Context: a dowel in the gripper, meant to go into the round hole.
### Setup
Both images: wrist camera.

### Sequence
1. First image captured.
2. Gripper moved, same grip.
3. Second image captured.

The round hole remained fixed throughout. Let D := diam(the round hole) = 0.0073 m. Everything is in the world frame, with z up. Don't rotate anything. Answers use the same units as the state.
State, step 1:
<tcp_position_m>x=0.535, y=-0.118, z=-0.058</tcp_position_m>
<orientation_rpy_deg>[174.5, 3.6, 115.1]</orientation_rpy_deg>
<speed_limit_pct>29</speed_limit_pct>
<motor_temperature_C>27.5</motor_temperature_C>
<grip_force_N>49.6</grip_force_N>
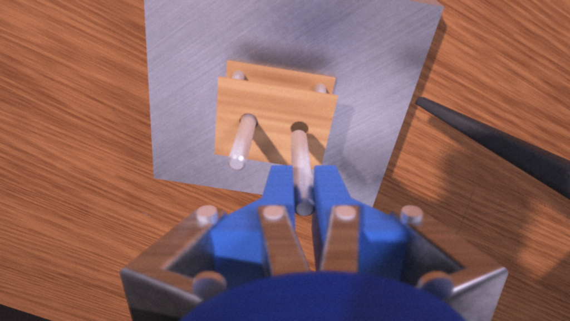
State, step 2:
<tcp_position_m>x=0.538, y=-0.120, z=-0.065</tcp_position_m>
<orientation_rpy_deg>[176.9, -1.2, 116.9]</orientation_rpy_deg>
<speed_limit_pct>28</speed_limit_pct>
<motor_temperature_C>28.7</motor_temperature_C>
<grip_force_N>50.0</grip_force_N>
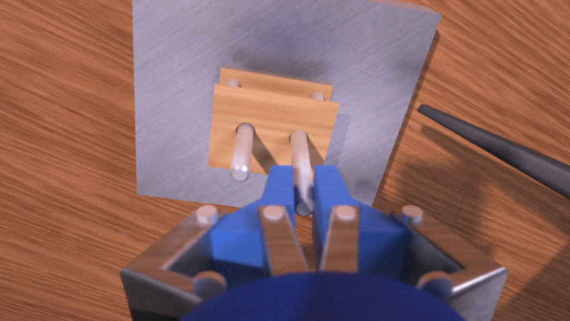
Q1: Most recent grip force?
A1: 50.0 N
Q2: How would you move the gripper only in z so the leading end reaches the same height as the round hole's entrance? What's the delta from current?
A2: x=0.000, y=0.000, z=0.000
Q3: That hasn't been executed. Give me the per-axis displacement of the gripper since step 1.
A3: x=0.003, y=-0.002, z=-0.007
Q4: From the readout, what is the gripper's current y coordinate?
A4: -0.120 m
